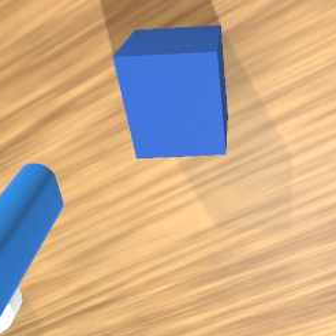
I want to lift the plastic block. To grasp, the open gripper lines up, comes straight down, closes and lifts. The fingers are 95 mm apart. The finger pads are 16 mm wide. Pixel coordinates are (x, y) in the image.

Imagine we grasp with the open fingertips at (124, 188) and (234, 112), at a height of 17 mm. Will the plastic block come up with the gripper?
No.
